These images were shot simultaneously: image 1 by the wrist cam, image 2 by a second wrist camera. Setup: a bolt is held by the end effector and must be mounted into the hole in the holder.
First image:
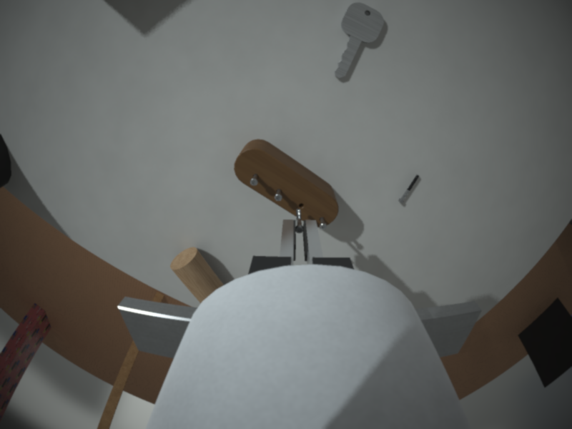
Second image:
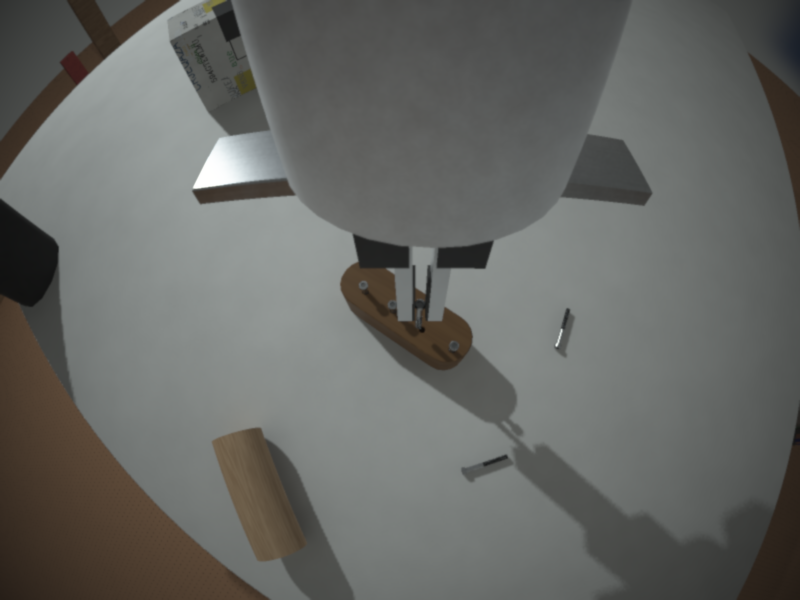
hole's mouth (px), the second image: [422, 329]
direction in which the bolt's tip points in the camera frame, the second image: [0.02, 0.43, 0.90]
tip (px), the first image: [298, 210]
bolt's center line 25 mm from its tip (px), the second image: [420, 305]
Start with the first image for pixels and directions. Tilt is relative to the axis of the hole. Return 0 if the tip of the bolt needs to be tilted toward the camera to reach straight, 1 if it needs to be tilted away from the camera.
0
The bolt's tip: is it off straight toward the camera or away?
Away, by 5°.
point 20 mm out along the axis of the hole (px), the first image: [302, 221]
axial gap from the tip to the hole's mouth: 6.9 mm
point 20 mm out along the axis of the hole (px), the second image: [423, 318]
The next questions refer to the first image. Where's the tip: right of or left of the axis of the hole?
left
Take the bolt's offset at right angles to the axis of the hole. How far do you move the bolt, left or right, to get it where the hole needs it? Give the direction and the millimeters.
2.1 mm right
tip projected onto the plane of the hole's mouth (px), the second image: [418, 329]
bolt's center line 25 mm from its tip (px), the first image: [299, 228]
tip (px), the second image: [418, 326]
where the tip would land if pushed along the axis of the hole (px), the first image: [298, 205]
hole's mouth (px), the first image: [301, 205]
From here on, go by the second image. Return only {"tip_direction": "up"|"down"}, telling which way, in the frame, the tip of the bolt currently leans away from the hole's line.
{"tip_direction": "down"}
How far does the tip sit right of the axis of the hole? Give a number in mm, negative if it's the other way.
-2.1
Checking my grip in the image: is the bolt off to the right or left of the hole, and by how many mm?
Left, 2.1 mm
